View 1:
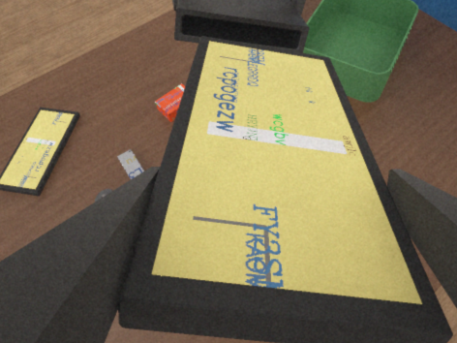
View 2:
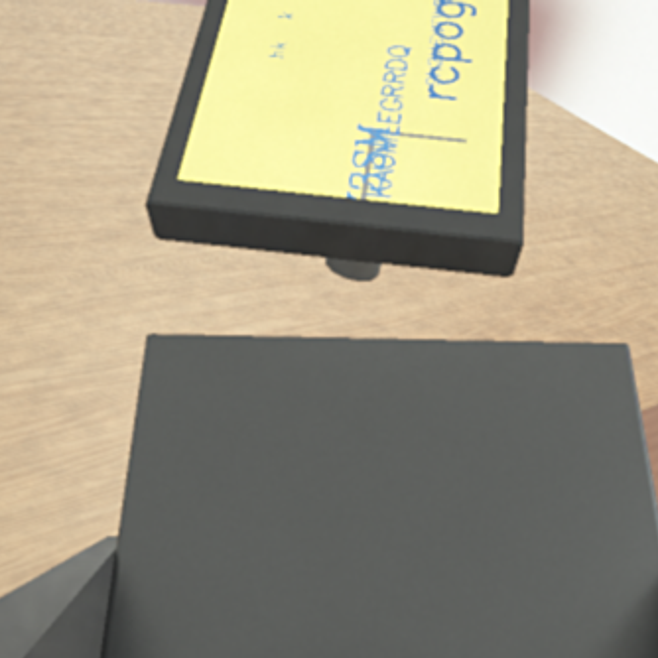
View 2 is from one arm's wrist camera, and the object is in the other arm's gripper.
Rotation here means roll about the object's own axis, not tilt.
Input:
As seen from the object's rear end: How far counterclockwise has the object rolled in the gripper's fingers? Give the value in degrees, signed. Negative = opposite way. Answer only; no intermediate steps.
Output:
-9.3
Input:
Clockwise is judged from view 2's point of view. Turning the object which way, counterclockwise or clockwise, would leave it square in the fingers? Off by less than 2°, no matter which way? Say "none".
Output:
clockwise
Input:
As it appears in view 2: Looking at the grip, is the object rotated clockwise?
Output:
no
